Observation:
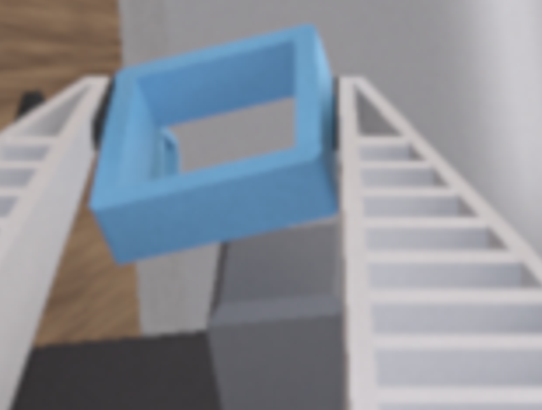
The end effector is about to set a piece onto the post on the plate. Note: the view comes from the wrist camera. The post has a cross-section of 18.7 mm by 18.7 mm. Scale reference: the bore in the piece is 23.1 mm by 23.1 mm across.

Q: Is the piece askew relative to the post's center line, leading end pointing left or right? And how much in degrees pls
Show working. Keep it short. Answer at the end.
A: Leading end at [230, 164]
10 mm back along its center line: [208, 106]
If it were straight, that would be at [219, 98]
The difference has a component of 11.5 px left
At about 7.69 px/mm, that's 11.5 / 7.69 = 1.5 mm
Its tail end leans asin(1.5 / 10) = 9° that way, so its leading end points right
=> right, 9°

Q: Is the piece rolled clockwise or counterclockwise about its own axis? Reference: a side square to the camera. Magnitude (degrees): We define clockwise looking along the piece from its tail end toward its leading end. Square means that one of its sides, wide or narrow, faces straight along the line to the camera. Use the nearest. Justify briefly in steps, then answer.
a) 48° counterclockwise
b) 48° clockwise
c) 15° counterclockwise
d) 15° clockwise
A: Across its leading end, its midline runs from [126, 188] to [336, 140]
Square to the camera, that would run from [127, 207] to [331, 122]
So it's rolled about 15° clockwise
=> d

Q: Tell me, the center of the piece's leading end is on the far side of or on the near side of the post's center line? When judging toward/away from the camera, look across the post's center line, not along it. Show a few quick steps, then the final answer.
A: Leading end at [230, 164], post at [280, 261]
Gap along the axis ≈ 14.5 mm
Pushed straight on, it lands at [246, 255]
Its miss has a component of 12.8 px to the far side
Scale that way ≈ 4.5 px/mm
Offset = 12.8 / 4.5 = 2.8 mm
=> far side
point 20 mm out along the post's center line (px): [259, 133]
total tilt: 10°
